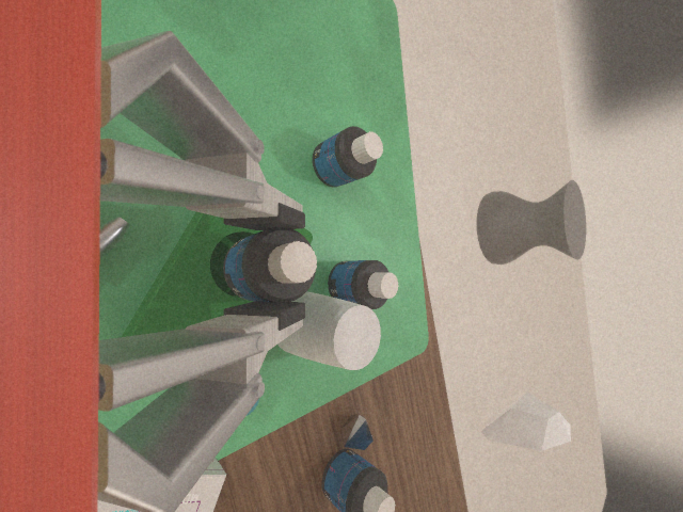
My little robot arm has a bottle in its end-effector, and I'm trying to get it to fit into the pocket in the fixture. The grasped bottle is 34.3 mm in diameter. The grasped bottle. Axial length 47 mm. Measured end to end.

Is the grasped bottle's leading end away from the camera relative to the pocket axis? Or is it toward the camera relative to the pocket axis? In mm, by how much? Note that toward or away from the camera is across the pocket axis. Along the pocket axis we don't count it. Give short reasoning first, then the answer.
Leading end at (255, 268), pocket at (244, 264)
Gap along the axis ≈ 5.0 mm
Pushed straight in, it lands at (251, 268)
Its miss has a component of 6.8 px away from the camera
Scale that way ≈ 1.79 px/mm
Offset = 6.8 / 1.79 = 3.8 mm
Answer: Away, 3.8 mm
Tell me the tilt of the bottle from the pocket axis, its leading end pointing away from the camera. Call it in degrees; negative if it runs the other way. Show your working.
Leading end at (255, 268)
30 mm back along its center line: (280, 264)
If it were straight, that would be at (281, 268)
The difference has a component of 1.4 px toward the camera
At about 1.97 px/mm, that's 1.4 / 1.97 = 0.7 mm
Its rear end leans asin(0.7 / 30) = 1° that way, so its leading end points away from the camera
Answer: 1
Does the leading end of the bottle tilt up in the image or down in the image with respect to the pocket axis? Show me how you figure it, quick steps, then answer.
Leading end at (255, 268)
30 mm back along its center line: (280, 264)
If it were straight, that would be at (281, 268)
The difference has a component of 3.7 px up in the image
At about 2.19 px/mm, that's 3.7 / 2.19 = 1.7 mm
Its rear end leans asin(1.7 / 30) = 3° that way, so its leading end points down in the image
Answer: Down
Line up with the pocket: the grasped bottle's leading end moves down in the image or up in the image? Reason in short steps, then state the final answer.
Leading end at (255, 268), pocket at (244, 264)
Gap along the axis ≈ 5.0 mm
Pushed straight in, it lands at (251, 268)
Its miss has a component of 4.4 px down in the image
Scale that way ≈ 1.83 px/mm
Offset = 4.4 / 1.83 = 2.4 mm
Answer: Up
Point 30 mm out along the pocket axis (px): (269, 263)
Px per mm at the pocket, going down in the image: 1.8
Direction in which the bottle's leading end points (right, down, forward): [-0.61, 0.09, 0.79]
